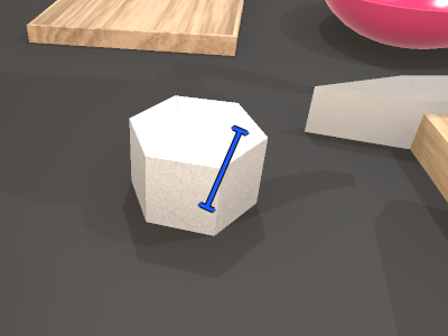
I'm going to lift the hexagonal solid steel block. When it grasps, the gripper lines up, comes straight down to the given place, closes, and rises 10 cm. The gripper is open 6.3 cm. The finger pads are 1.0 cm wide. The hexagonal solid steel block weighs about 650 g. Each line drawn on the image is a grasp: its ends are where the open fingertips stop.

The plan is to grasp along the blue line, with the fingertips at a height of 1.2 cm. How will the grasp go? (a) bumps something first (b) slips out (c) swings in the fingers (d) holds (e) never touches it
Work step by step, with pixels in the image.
Open fingertips: (206, 207) and (240, 130)
Way in: a finger hits the hexagonal solid steel block at (222, 164).
Answer: a
